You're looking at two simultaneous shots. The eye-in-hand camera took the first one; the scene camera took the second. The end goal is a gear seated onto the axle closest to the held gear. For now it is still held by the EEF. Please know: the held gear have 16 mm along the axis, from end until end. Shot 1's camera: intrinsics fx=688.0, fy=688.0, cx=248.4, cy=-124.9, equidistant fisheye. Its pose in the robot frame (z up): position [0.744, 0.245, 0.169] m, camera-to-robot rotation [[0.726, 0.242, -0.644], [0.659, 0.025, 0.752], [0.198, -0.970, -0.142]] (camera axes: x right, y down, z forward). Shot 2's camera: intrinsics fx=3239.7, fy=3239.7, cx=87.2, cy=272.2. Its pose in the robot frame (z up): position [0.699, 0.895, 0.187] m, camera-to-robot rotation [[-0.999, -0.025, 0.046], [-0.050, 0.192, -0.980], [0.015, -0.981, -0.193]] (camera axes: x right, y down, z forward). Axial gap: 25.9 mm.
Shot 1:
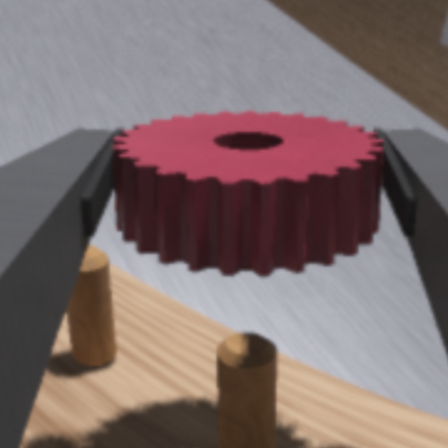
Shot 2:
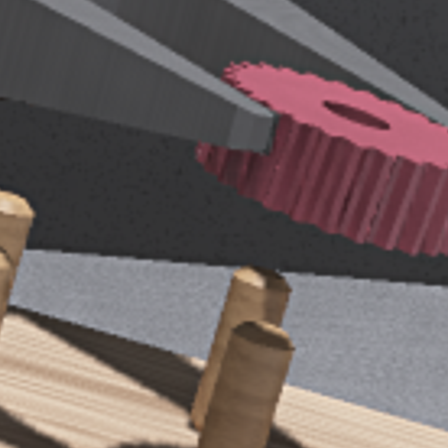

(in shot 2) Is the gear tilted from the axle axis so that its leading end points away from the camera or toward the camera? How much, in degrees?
3° away

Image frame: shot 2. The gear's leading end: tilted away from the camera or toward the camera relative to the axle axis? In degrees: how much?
3° away

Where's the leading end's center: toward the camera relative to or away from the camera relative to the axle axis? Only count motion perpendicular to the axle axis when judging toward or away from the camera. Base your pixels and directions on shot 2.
toward

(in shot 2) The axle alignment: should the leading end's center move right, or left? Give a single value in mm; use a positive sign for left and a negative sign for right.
3.3

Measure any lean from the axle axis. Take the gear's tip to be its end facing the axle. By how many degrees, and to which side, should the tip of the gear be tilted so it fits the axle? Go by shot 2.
3° to the right

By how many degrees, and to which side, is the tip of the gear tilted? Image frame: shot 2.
3° to the left
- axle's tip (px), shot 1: [246, 342]
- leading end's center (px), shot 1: [247, 220]
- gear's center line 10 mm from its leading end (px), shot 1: [248, 170]
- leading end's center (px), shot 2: [325, 198]
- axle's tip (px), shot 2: [266, 328]
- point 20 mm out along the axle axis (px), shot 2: [298, 222]
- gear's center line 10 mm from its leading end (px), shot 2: [345, 146]
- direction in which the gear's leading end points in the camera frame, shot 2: [-0.32, 0.91, 0.26]
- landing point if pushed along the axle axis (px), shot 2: [283, 337]
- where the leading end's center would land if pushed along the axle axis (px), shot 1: [247, 329]

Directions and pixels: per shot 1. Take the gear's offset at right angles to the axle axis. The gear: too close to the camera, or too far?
Too far

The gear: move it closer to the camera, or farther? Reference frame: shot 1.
Closer

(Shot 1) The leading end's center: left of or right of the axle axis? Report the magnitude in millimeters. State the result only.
0.2 mm right
